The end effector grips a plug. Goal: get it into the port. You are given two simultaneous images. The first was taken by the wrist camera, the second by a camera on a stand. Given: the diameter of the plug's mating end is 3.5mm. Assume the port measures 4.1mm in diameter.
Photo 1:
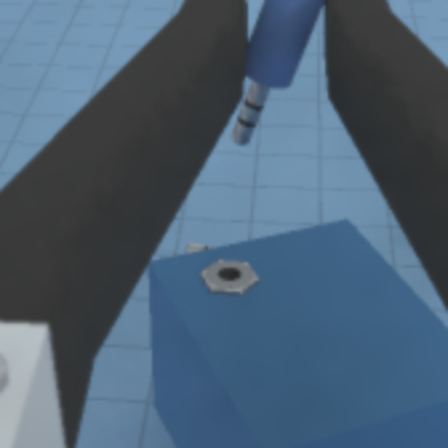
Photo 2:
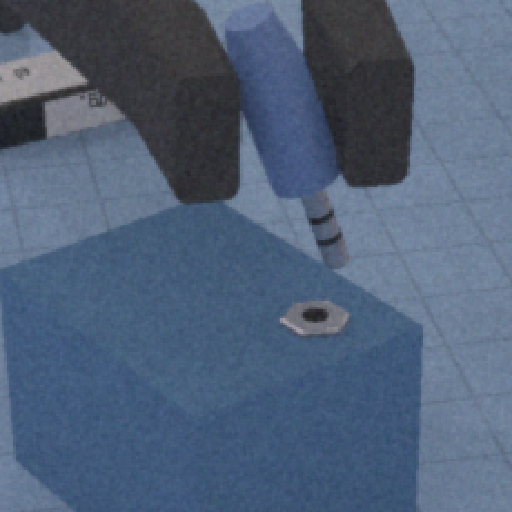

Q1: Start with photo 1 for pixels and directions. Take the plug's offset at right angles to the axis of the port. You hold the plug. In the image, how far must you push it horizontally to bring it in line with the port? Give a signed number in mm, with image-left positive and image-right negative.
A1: +1.4 mm
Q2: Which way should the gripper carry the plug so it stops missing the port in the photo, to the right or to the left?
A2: It should carry it to the left.
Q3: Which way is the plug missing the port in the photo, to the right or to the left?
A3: It's missing it to the right.
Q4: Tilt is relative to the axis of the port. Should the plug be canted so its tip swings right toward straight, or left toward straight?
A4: Right
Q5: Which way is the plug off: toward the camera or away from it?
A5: Away from the camera, 16.2 mm.
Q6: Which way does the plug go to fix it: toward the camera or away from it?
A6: Toward the camera, 16.2 mm.
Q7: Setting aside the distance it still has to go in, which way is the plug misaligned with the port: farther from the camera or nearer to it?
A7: Farther
